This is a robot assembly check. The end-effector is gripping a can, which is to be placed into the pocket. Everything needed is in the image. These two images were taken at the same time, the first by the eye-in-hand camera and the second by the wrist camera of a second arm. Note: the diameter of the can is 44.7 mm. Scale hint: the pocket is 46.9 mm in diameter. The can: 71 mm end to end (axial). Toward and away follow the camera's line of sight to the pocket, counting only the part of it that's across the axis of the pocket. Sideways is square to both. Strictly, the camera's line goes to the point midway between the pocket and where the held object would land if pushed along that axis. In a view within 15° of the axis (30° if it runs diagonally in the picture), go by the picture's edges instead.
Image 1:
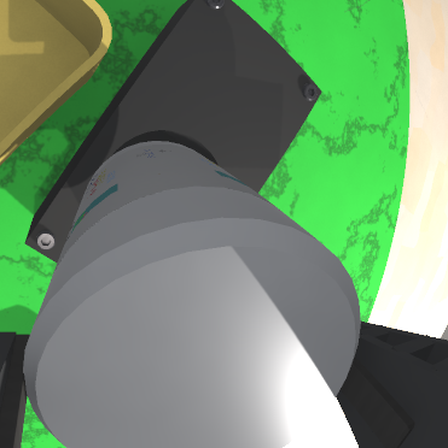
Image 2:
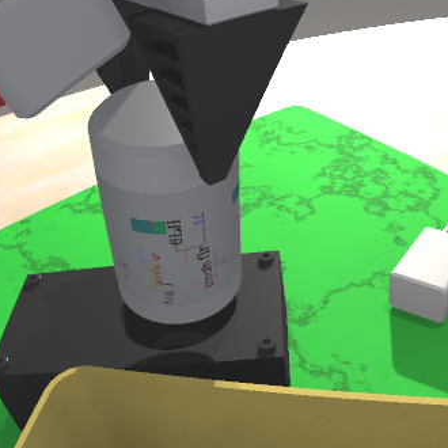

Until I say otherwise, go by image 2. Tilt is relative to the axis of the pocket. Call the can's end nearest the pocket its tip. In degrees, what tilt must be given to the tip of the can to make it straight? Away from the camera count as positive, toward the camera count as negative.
-7°
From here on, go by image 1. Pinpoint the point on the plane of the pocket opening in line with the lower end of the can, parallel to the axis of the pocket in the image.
[144, 202]
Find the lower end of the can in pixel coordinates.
[156, 215]
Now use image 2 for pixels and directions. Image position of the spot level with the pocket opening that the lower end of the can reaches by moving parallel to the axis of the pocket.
[188, 313]
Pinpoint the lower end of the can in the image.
[180, 280]
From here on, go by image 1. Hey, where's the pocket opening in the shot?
[163, 198]
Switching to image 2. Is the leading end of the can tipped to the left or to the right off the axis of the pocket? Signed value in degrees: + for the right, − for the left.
-5
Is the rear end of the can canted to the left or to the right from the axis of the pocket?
Right
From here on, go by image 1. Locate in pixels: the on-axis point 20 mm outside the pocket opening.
[181, 214]
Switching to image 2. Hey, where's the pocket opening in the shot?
[177, 306]
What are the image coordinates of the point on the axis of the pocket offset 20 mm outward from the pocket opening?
[166, 265]
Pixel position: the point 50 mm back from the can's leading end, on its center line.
[167, 167]
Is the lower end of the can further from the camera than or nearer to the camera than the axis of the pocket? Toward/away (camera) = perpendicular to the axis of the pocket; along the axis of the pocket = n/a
Nearer
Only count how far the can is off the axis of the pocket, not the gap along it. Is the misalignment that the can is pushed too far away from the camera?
No
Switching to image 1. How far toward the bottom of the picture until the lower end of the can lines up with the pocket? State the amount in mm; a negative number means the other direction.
-1.5
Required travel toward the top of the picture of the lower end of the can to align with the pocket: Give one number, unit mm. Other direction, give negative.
+1.5
